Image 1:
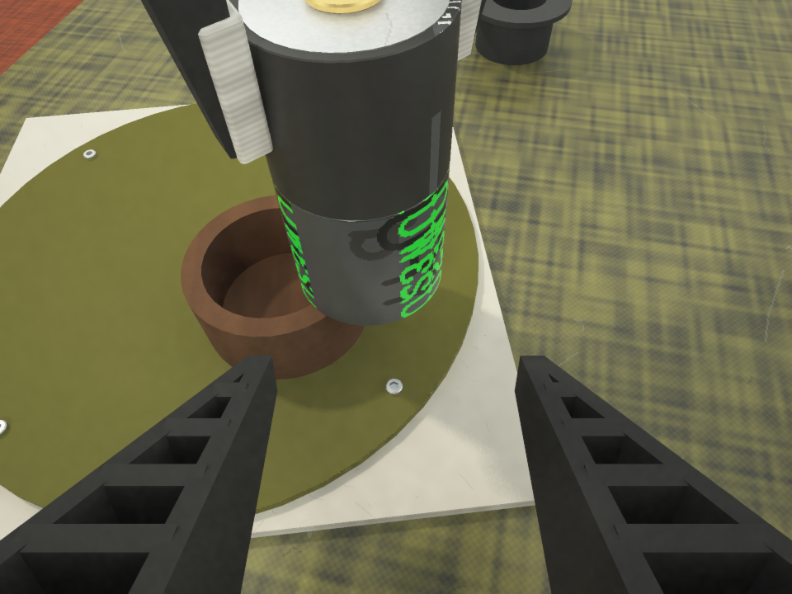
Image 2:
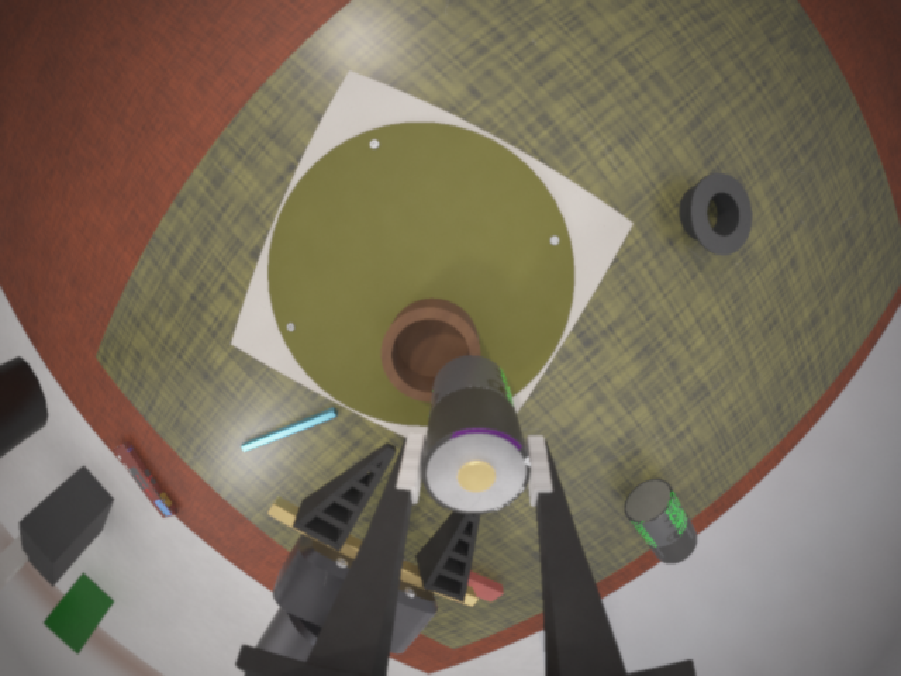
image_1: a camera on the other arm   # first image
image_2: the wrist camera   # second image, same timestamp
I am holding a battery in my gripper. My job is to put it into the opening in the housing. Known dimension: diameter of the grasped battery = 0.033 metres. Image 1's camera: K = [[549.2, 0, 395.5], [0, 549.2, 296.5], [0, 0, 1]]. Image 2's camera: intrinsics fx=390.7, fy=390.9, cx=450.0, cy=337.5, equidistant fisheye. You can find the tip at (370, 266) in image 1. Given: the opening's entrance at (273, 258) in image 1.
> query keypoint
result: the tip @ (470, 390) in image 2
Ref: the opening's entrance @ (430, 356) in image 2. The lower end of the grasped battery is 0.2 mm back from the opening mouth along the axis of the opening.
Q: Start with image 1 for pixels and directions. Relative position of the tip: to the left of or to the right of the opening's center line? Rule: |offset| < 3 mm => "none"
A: right
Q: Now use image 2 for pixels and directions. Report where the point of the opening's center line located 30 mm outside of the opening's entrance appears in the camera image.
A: (424, 386)
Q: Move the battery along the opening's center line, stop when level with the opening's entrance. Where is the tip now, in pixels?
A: (470, 390)
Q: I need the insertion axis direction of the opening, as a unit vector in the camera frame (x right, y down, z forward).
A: [0.02, -0.30, 0.95]
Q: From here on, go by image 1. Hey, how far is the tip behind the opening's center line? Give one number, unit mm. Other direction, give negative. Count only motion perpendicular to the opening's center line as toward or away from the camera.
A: -8.3
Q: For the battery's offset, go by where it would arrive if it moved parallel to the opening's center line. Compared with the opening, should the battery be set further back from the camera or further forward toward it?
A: Further back
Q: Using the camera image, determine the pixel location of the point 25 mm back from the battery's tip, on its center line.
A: (362, 185)
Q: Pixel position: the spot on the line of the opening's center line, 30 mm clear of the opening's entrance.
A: (240, 158)
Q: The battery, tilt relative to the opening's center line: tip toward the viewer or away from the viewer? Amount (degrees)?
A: 0 deg
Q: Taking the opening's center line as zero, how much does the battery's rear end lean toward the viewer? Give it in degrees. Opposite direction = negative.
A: 0
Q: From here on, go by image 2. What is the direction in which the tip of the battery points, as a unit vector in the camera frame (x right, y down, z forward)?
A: [0.02, -0.30, 0.95]
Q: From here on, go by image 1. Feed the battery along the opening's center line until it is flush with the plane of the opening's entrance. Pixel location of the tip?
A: (370, 267)
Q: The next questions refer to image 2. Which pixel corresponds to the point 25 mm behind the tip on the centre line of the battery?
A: (472, 418)
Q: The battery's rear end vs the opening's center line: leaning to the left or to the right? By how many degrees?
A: 0 deg
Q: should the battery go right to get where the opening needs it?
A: no
